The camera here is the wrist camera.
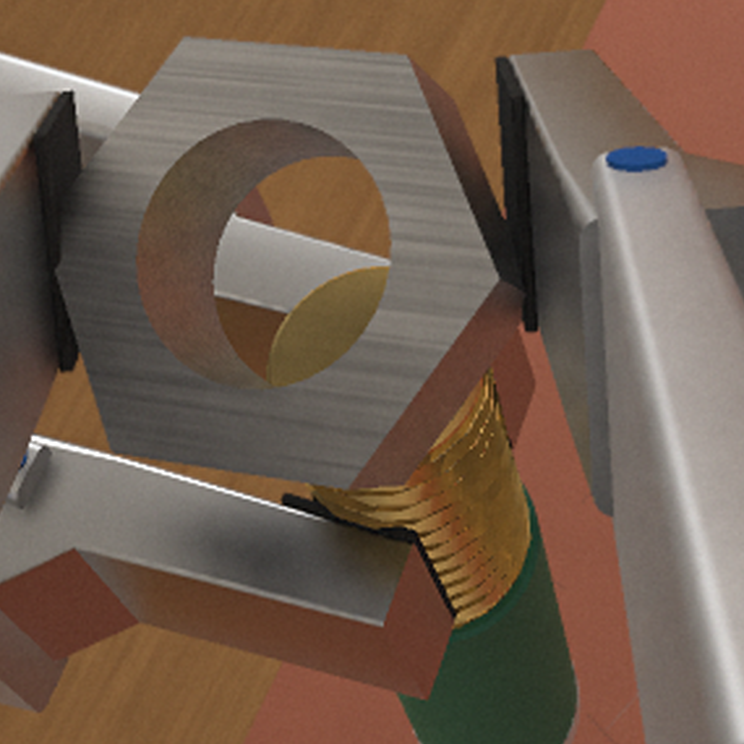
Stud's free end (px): (373, 359)
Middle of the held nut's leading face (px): (325, 274)
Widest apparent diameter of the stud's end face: 211 px
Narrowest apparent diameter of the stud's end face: 186 px
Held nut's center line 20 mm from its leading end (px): (262, 251)
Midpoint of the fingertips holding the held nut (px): (294, 182)
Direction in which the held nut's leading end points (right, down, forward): [0.23, 0.29, 0.93]
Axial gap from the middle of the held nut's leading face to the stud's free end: 8 mm
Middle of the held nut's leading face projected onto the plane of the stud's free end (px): (340, 314)
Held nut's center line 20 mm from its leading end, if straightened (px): (284, 164)
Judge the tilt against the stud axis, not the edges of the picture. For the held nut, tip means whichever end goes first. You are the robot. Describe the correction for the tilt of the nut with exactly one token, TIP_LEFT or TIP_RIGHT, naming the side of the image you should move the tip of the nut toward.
TIP_LEFT
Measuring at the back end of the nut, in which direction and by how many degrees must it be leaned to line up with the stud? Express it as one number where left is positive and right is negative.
-13°
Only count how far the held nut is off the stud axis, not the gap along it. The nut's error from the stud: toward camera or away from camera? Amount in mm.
Away from camera, 6 mm.
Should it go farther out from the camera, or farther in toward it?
Farther in toward the camera, 6 mm.
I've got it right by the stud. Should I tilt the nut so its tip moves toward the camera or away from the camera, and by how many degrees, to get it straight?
Tip toward the camera, 21°
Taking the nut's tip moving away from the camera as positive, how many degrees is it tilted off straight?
21°
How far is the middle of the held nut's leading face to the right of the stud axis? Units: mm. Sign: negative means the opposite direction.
-2
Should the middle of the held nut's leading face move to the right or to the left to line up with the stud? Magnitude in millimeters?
Right, 2 mm
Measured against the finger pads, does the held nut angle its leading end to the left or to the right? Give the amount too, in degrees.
Right, 14°
